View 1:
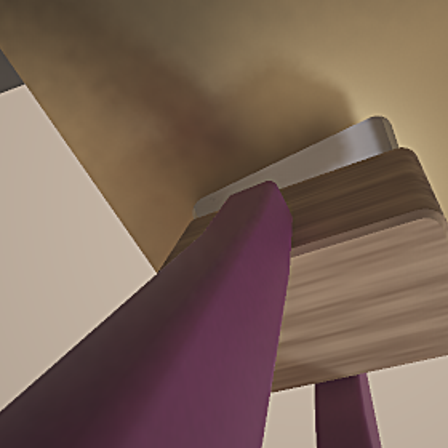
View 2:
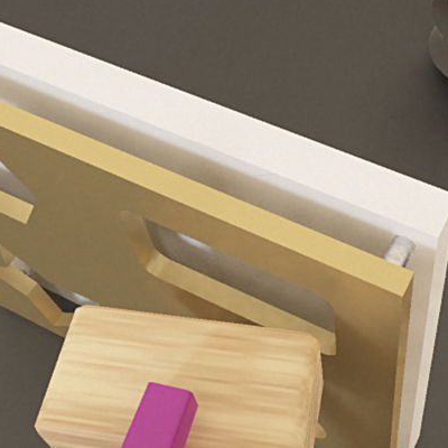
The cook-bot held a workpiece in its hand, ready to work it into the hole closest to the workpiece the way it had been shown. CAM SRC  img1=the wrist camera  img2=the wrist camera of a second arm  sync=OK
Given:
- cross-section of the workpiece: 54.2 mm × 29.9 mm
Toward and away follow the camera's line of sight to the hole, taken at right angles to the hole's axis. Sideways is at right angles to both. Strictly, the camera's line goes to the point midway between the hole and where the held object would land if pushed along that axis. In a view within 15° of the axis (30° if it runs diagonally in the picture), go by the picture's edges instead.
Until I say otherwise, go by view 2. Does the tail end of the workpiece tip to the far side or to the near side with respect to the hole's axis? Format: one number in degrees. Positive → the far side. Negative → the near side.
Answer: -7
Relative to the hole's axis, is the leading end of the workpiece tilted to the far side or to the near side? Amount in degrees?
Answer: 7° to the far side
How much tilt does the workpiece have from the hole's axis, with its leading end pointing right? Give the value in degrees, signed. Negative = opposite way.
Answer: -17
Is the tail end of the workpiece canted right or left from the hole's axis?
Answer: Right
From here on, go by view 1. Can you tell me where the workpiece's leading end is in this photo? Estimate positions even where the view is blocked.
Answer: [315, 238]
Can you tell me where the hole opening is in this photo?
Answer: [311, 209]
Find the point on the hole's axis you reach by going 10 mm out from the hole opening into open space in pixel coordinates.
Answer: [320, 224]
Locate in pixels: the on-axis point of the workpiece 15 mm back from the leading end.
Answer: [311, 279]
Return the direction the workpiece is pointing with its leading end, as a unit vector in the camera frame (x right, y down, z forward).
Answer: [0.08, -0.46, 0.88]
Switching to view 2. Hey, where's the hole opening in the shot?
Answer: [228, 284]
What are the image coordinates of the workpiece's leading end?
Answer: [204, 345]
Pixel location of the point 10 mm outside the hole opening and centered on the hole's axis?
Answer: [206, 319]
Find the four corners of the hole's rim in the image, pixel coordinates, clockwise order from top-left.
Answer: [115, 205], [332, 300], [336, 359], [144, 271]
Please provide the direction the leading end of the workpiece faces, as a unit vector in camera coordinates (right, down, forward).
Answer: [0.15, -0.79, 0.59]
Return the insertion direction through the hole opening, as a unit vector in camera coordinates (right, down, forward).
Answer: [0.45, -0.73, 0.52]
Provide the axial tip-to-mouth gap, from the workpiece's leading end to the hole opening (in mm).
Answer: 15.7
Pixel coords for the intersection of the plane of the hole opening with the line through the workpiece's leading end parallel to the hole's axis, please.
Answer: [238, 289]
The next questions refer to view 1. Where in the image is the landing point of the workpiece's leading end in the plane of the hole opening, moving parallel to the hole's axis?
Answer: [301, 213]
